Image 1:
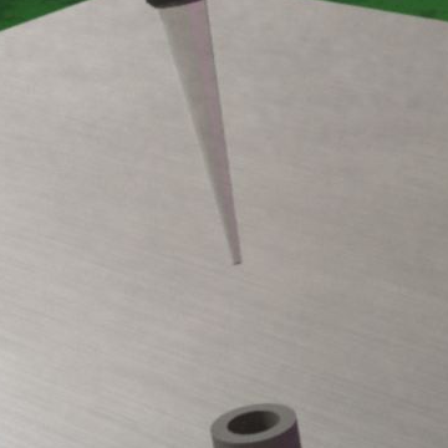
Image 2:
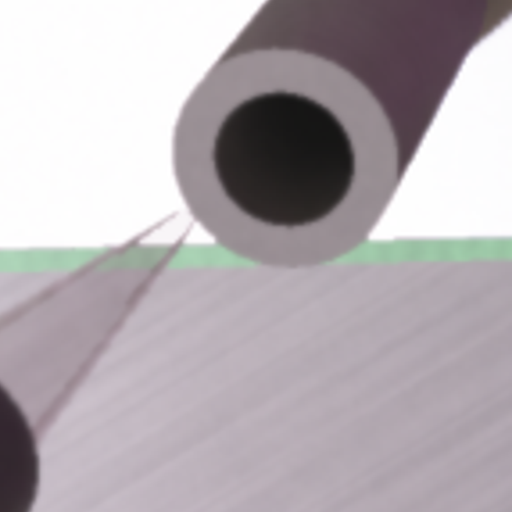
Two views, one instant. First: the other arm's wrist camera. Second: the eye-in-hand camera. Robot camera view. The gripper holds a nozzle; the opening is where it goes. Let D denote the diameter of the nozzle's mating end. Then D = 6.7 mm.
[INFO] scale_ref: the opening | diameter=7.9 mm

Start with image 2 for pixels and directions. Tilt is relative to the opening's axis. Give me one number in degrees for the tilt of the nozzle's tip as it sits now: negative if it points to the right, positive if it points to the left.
-5°
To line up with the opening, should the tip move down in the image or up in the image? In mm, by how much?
2.7 mm down
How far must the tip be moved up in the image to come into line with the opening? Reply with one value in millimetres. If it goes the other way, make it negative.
-2.7
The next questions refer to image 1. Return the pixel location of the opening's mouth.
(253, 422)
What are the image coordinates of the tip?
(237, 263)
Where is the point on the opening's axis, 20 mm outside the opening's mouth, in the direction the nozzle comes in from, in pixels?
(230, 292)
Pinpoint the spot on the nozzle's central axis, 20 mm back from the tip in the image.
(207, 125)
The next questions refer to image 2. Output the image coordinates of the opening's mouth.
(284, 159)
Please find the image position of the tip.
(181, 222)
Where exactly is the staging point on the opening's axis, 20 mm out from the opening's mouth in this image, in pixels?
(221, 254)
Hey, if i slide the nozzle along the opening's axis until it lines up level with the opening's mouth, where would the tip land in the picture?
(259, 114)
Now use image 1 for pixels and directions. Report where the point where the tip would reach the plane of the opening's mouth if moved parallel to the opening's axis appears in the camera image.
(263, 413)
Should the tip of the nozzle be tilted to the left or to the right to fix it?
The tip should be tilted to the left.
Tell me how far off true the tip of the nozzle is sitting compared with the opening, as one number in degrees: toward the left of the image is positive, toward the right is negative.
-2°
